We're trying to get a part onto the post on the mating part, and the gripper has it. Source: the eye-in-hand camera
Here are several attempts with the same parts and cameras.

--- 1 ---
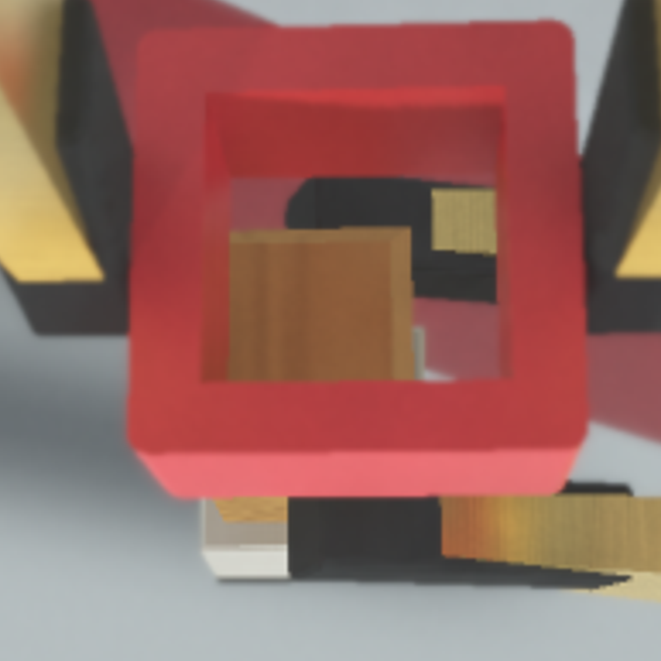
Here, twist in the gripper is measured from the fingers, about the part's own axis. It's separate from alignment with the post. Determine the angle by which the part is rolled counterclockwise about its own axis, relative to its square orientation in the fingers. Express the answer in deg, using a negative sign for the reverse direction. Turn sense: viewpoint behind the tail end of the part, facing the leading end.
0

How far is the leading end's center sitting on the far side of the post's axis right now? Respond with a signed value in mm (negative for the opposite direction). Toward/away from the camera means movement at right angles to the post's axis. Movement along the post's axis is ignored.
-1.1

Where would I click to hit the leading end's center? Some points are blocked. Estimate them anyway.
(362, 302)

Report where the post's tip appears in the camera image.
(300, 330)

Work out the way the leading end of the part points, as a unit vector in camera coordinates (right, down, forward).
[0.06, 0.23, 0.97]

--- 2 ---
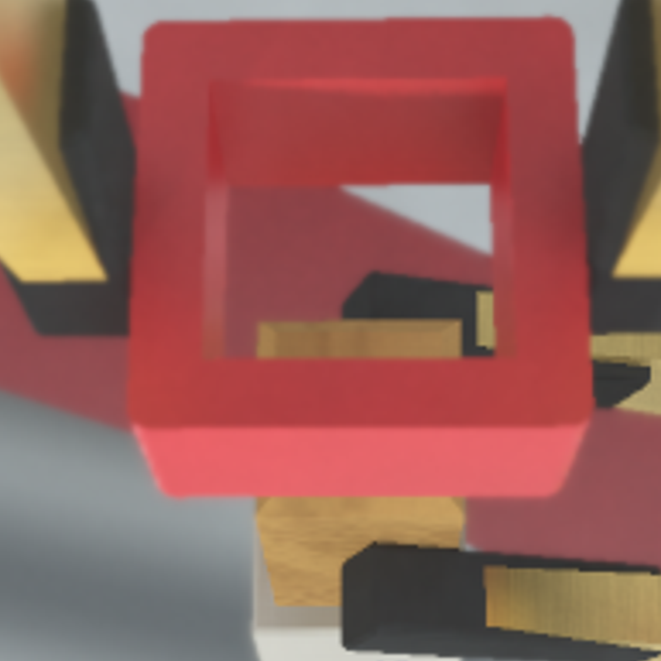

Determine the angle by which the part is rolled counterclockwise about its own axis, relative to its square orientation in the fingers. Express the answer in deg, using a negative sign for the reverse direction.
0

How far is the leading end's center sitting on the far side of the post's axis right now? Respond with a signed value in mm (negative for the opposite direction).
0.0

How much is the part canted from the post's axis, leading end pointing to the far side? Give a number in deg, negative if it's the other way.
0

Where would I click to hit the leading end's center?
(358, 307)

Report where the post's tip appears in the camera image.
(359, 410)

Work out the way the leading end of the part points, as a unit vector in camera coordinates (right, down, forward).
[0.03, 0.32, 0.95]

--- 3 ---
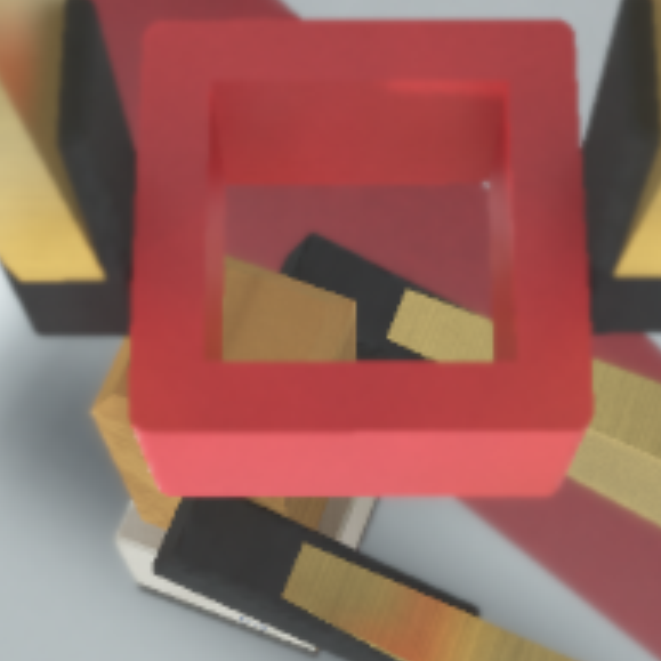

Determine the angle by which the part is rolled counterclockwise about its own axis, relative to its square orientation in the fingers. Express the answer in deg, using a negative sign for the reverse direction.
0

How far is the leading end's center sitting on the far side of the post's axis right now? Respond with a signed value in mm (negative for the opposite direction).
-8.1

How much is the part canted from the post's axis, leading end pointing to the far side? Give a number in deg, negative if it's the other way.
1

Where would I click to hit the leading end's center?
(357, 306)

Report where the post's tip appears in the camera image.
(223, 348)

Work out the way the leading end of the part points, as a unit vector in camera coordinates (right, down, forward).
[0.02, 0.31, 0.95]
